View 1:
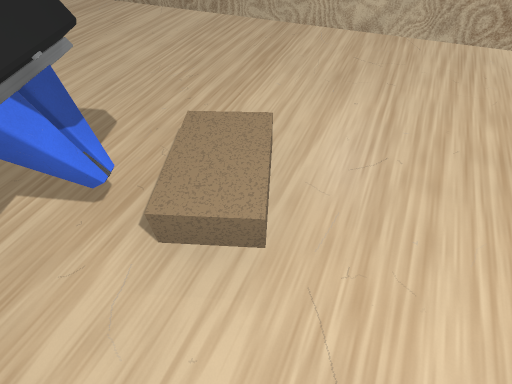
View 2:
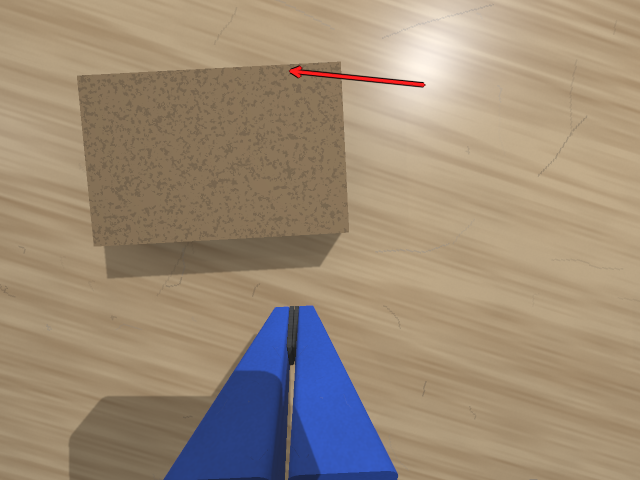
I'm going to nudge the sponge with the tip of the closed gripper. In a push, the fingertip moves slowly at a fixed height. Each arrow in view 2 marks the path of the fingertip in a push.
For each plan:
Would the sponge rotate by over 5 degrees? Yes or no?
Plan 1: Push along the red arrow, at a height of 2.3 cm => Yes
